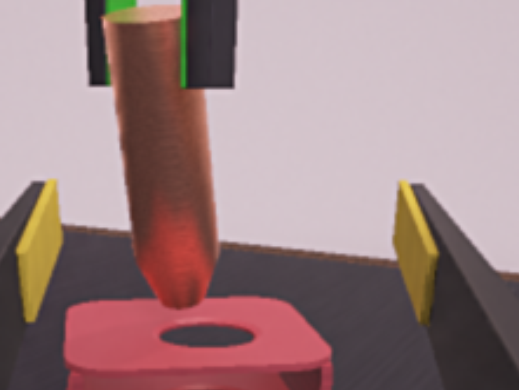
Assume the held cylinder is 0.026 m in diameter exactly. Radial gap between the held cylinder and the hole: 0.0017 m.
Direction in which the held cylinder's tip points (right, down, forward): [0.08, 0.91, 0.40]
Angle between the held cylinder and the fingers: 14 deg
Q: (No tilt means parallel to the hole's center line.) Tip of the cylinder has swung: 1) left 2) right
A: 2
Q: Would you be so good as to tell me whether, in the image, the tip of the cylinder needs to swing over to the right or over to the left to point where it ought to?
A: It needs to swing 6° over to the left.
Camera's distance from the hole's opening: 27.1 cm
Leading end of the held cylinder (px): (182, 299)
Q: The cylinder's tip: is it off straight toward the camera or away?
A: Away, by 14°.
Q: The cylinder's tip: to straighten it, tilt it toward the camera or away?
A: Toward, by 14°.
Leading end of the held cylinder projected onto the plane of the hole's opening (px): (182, 321)
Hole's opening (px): (207, 331)
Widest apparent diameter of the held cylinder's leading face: 43 px
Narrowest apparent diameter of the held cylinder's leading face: 20 px
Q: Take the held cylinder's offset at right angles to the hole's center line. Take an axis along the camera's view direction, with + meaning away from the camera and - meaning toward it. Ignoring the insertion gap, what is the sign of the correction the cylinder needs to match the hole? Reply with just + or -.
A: -
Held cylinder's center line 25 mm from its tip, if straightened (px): (182, 219)
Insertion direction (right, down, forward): [-0.01, 0.99, 0.17]
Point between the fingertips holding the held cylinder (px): (158, 87)
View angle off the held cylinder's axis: 62 deg
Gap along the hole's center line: 7.4 mm
